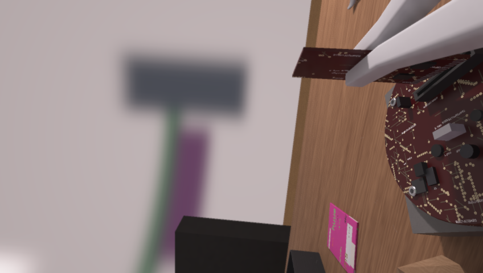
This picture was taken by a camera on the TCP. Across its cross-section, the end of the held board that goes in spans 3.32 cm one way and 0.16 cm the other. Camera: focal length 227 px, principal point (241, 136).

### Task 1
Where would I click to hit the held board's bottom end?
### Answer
(439, 71)
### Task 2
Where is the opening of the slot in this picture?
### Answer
(439, 76)
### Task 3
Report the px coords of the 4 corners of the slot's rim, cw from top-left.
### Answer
(415, 93), (468, 49), (469, 53), (416, 96)
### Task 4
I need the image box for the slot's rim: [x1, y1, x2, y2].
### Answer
[415, 49, 469, 96]
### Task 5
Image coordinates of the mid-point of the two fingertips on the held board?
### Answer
(355, 71)
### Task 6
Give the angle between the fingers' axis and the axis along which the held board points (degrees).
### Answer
92°
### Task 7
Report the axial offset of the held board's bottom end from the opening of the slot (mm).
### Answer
4 mm
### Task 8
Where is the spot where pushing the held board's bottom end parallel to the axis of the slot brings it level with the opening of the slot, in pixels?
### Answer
(447, 72)
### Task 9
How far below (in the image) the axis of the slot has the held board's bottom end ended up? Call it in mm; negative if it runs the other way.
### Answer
-2
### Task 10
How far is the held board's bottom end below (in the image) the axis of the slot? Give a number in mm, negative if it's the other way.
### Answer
-2
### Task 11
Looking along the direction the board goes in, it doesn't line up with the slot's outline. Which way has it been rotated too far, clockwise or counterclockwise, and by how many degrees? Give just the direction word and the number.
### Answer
clockwise 19
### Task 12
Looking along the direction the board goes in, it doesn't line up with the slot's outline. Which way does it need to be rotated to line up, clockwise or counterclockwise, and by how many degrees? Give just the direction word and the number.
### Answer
counterclockwise 19
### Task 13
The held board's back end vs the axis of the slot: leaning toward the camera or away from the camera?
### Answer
away
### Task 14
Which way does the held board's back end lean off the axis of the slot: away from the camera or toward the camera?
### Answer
away
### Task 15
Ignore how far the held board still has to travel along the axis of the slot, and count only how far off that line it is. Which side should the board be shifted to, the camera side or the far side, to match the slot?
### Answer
The far side, 5 mm.
